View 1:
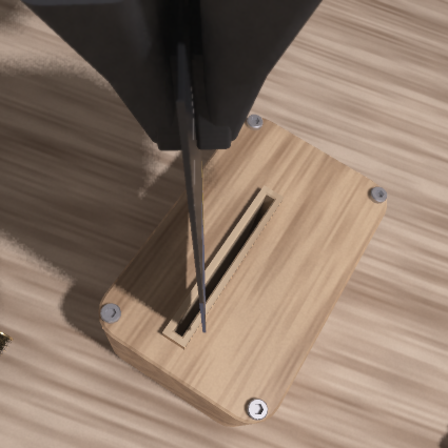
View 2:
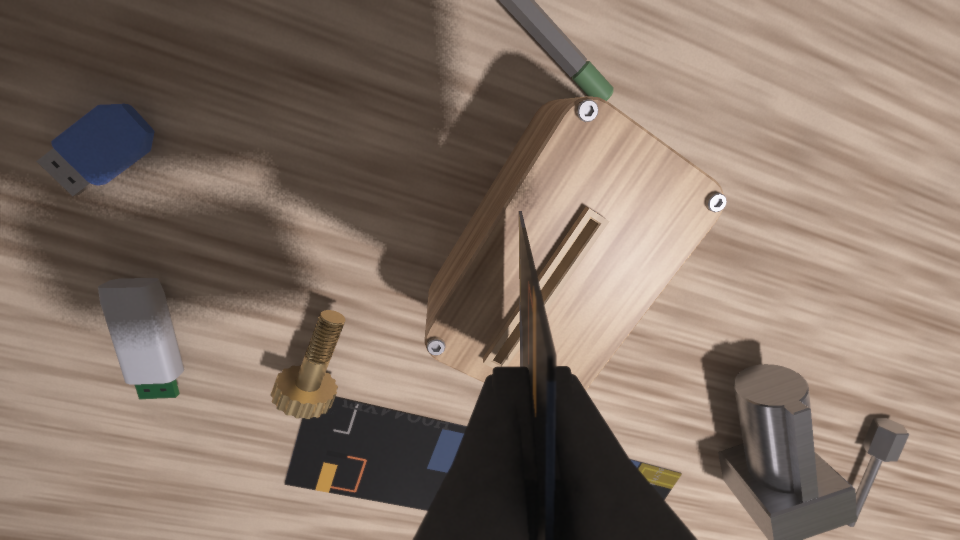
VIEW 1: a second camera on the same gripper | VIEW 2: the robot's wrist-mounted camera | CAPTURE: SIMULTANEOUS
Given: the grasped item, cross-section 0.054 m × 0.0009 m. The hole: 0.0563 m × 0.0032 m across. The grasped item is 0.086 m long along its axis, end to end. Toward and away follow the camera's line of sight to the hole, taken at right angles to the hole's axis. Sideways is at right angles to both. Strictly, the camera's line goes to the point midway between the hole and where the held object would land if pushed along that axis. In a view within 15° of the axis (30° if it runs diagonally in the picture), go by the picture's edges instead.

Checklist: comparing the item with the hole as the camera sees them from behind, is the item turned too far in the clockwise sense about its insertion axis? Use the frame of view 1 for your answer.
No

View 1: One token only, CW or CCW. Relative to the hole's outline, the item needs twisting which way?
CW

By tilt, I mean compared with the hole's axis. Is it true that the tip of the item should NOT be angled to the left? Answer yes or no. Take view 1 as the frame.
no

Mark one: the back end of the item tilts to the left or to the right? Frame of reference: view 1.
left

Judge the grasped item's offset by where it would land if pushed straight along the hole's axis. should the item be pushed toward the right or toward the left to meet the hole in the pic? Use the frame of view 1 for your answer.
toward the right

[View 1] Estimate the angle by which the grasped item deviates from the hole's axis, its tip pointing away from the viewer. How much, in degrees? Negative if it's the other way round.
-1
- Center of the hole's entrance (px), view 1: [227, 260]
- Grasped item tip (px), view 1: [202, 246]
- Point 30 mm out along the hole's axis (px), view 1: [245, 216]
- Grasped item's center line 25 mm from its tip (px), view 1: [199, 201]
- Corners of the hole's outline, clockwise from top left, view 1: [266, 193], [274, 198], [182, 336], [173, 330]
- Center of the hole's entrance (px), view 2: [543, 295]
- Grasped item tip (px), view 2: [520, 299]
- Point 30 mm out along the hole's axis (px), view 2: [569, 343]
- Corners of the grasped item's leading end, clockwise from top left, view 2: [518, 215], [521, 215], [522, 374], [520, 374]
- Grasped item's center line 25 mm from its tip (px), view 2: [524, 335]
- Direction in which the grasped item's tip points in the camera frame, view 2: [0.03, -0.28, 0.96]
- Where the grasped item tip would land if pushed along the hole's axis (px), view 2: [517, 291]
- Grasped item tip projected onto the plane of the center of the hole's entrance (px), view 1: [201, 254]
